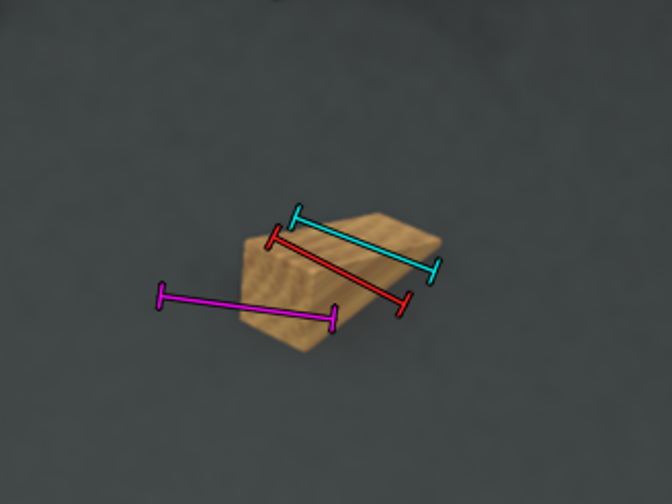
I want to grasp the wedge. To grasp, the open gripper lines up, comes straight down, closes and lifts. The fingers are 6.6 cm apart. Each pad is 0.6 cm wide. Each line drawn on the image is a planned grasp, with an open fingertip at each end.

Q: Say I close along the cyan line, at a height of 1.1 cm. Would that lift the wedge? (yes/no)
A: yes
